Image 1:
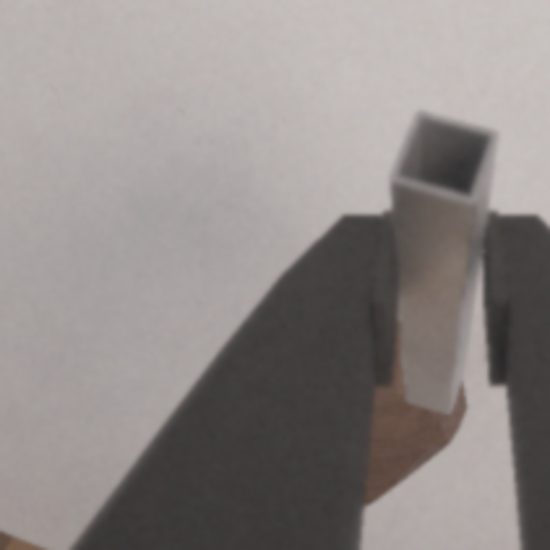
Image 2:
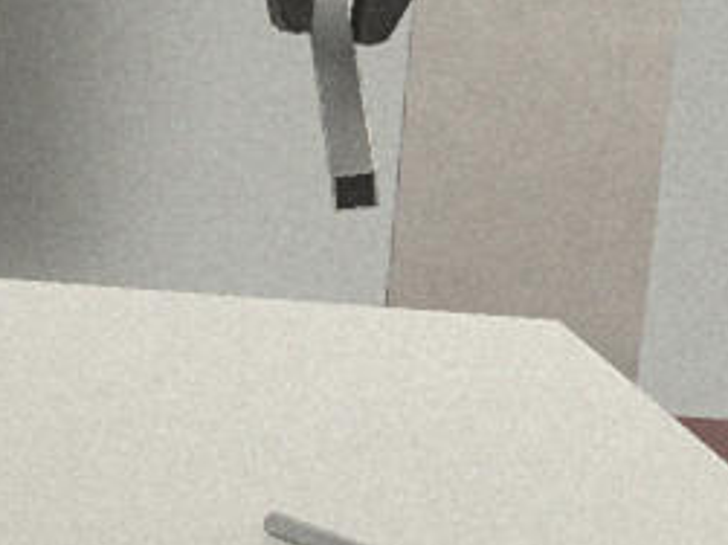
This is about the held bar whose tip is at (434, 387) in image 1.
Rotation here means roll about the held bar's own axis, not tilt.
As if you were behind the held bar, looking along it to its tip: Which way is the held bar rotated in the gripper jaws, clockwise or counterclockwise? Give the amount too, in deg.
18 deg clockwise
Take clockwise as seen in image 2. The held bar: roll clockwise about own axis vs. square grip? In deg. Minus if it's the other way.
-18
